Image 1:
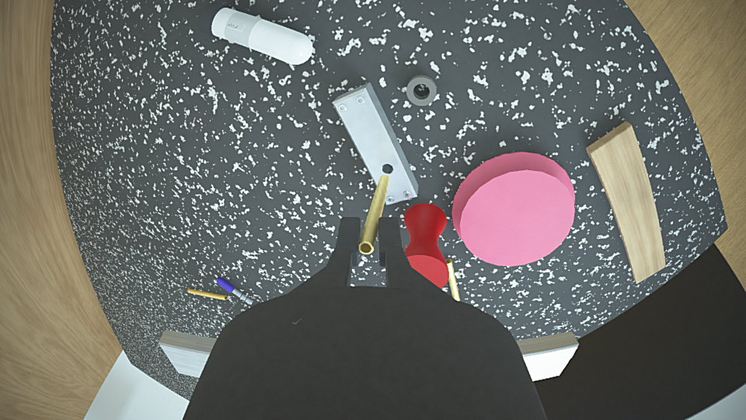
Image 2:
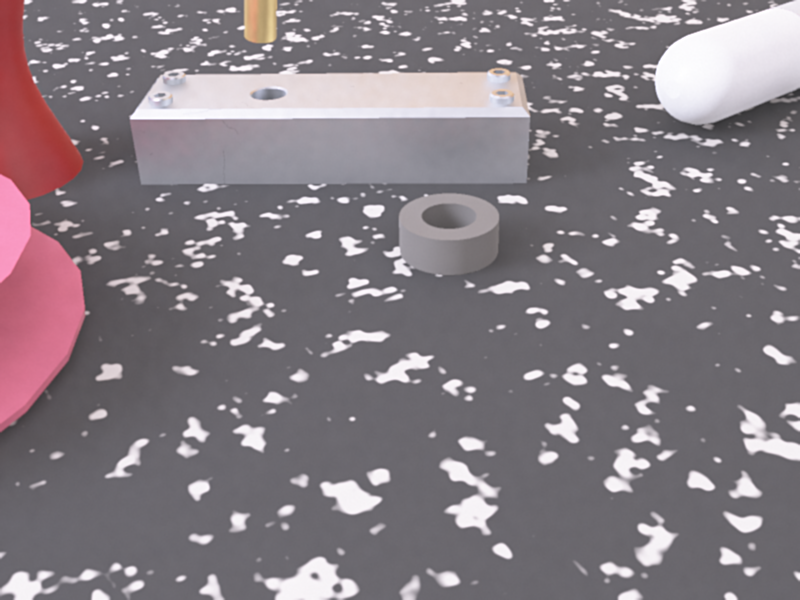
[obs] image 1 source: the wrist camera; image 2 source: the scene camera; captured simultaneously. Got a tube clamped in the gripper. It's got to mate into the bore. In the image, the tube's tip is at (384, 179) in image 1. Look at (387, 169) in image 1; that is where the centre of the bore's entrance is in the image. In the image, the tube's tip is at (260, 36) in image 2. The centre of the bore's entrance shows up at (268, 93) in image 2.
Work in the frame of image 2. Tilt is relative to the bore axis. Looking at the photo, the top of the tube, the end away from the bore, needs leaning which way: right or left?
left
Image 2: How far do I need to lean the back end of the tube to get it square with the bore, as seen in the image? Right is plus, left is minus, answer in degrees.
-5.5°
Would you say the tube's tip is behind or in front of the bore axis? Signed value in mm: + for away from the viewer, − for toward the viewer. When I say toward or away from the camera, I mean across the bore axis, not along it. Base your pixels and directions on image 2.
0.4
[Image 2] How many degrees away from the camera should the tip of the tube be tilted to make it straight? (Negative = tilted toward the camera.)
-6.9°
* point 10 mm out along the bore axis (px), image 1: (385, 176)
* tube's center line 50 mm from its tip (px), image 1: (373, 218)
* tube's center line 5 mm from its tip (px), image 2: (260, 13)
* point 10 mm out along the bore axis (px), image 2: (264, 47)
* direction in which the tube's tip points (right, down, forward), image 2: [-0.09, 0.78, 0.62]
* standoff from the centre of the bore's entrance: 12.3 mm
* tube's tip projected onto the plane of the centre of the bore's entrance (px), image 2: (265, 92)
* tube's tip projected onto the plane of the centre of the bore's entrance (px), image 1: (387, 170)
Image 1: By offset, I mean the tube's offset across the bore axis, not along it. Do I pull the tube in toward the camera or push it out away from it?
Pull it in toward the camera, 0.7 mm.
